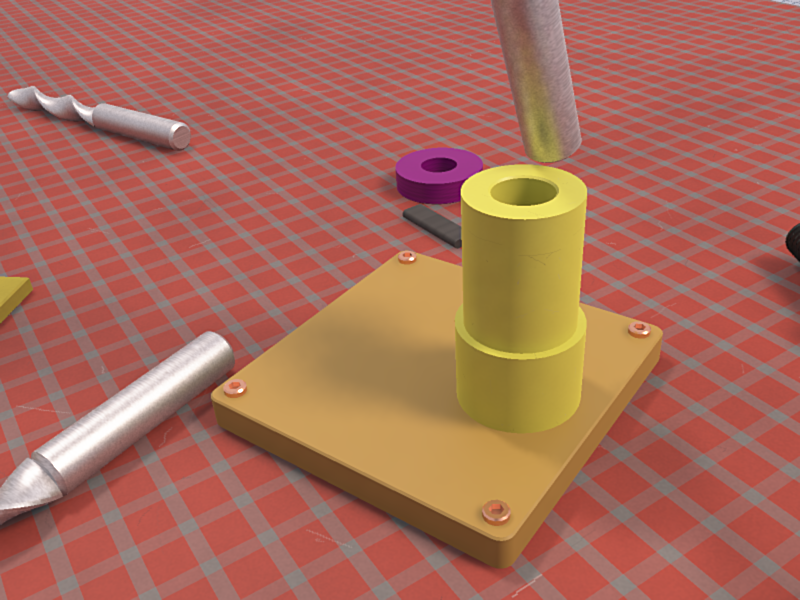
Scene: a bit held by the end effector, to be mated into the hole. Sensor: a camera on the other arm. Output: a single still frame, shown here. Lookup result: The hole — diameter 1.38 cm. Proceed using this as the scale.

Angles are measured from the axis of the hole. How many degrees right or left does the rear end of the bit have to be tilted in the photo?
11.4° right.
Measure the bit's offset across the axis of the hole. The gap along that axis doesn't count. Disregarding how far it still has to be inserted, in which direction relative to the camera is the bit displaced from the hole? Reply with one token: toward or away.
away
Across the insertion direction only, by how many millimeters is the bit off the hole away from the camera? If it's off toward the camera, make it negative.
+18 mm
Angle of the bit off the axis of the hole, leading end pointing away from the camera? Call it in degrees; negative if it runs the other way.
13.4
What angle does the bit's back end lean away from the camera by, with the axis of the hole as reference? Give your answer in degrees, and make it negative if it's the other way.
-13.4
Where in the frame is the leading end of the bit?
[553, 148]
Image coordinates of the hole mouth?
[523, 190]
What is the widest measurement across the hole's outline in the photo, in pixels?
66 px
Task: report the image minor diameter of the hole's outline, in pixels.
29 px
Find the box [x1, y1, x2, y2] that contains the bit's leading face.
[531, 135, 576, 163]
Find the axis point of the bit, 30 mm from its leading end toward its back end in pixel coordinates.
[529, 28]
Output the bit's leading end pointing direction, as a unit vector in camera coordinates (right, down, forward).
[0.29, 0.68, 0.68]
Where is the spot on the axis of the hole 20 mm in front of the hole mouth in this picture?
[525, 97]
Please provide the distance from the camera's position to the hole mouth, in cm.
17.4 cm
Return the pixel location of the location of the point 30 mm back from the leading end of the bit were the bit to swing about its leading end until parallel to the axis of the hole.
[560, 11]
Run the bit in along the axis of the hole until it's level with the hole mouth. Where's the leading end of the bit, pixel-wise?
[553, 155]
